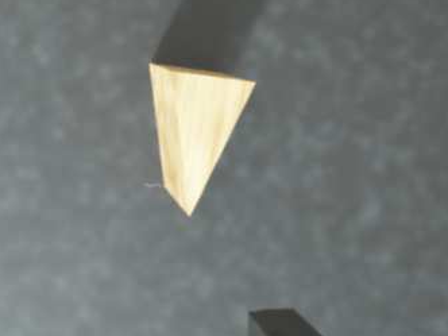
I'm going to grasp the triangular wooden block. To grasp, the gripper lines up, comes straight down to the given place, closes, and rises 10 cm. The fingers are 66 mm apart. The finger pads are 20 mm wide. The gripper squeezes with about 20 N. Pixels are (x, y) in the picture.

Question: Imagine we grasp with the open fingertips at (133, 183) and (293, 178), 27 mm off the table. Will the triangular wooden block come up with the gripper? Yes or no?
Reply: Yes
